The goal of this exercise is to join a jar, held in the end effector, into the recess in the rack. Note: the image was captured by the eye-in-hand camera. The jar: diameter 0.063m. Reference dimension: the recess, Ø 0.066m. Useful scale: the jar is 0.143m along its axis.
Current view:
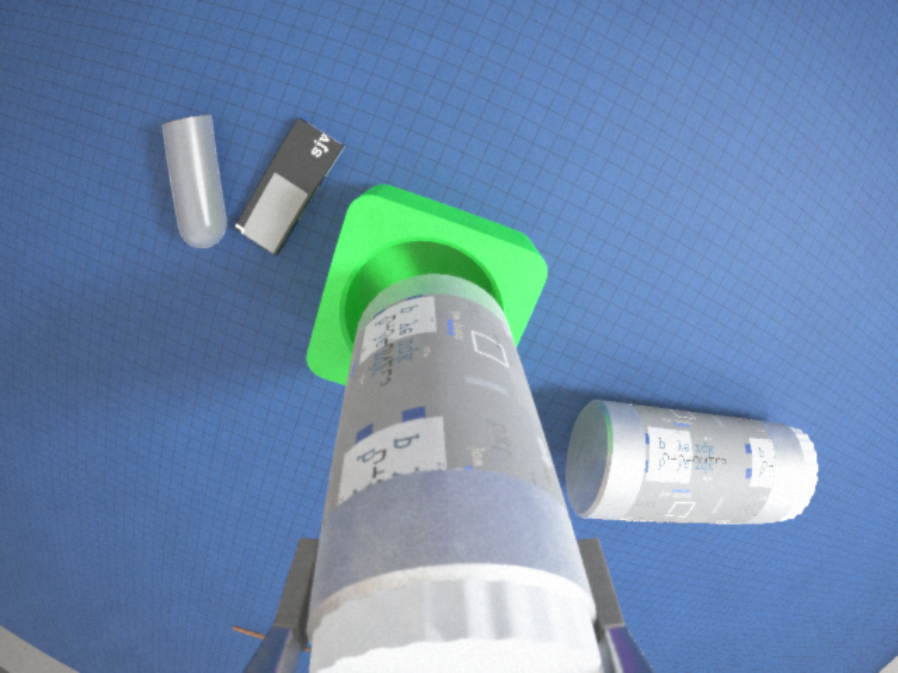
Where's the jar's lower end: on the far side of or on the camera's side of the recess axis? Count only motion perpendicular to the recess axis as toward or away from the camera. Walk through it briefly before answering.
Leading end at [433, 343], recess at [420, 318]
Gap along the axis ≈ 9.2 mm
Pushed straight in, it lands at [433, 334]
Its miss has a component of 14.7 px away from the camera
Scale that way ≈ 2.19 px/mm
Offset = 14.7 / 2.19 = 6.7 mm
Answer: far side

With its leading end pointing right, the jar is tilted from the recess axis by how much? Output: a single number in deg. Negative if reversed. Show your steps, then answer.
Leading end at [433, 343]
50 mm back along its center line: [437, 420]
If it were straight, that would be at [428, 406]
The difference has a component of 10.6 px right
At about 3.08 px/mm, that's 10.6 / 3.08 = 3.4 mm
Its rear end leans asin(3.4 / 50) = 4° that way, so its leading end points left
Answer: -4

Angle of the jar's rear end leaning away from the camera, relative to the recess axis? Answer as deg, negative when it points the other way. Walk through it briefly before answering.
Leading end at [433, 343]
50 mm back along its center line: [437, 420]
If it were straight, that would be at [428, 406]
The difference has a component of 13.8 px away from the camera
At about 2.61 px/mm, that's 13.8 / 2.61 = 5.3 mm
Its rear end leans asin(5.3 / 50) = 6° that way, so its leading end points towards the camera
Answer: 6

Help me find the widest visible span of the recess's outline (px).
155 px

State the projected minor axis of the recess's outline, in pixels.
144 px

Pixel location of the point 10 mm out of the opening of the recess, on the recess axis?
[419, 327]

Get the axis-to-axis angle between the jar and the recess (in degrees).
7°
